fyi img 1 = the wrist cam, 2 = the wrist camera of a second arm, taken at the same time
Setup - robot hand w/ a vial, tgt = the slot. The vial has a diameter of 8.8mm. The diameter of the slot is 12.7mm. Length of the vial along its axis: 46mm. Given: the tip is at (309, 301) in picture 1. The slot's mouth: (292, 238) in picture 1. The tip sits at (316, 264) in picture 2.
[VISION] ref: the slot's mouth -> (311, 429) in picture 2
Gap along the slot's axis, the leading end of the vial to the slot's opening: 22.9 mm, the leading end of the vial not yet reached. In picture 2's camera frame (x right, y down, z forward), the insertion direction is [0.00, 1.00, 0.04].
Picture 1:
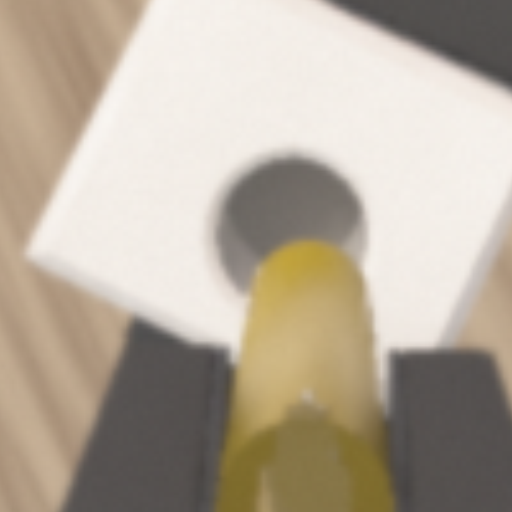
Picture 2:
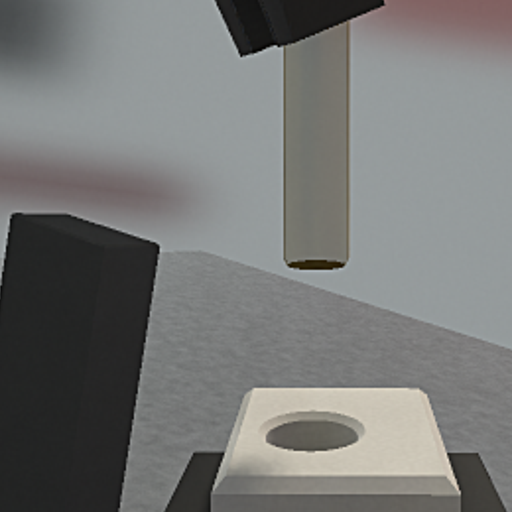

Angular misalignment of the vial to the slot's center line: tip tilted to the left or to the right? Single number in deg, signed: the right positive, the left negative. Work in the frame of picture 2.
0
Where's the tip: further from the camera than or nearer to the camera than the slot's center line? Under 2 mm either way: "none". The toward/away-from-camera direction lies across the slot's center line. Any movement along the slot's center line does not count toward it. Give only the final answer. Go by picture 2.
none
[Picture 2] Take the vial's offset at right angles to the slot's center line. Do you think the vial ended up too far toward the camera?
Yes
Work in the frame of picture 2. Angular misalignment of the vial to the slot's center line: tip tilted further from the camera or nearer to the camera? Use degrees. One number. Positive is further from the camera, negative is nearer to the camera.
0
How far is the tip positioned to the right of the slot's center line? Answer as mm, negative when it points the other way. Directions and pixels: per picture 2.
1
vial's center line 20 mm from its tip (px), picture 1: (308, 374)
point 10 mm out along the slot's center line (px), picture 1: (290, 263)
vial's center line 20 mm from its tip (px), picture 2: (316, 115)
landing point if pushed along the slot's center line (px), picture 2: (316, 434)
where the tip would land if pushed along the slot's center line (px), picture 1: (311, 239)
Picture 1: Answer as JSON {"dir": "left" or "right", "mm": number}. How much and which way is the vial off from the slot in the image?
{"dir": "right", "mm": 2}
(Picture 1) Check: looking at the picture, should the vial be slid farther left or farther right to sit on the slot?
Farther left
